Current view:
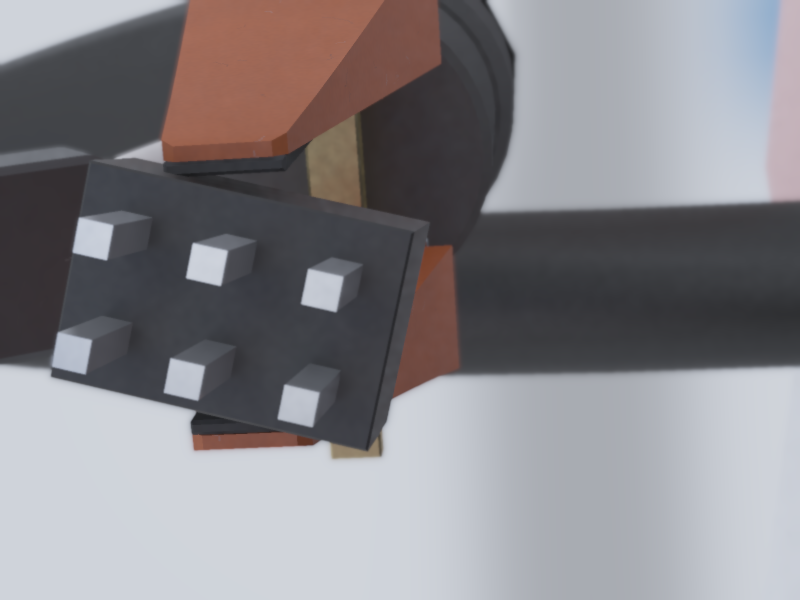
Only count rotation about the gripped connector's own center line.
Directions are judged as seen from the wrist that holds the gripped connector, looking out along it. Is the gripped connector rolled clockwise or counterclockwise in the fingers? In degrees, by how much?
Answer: counterclockwise, 15°
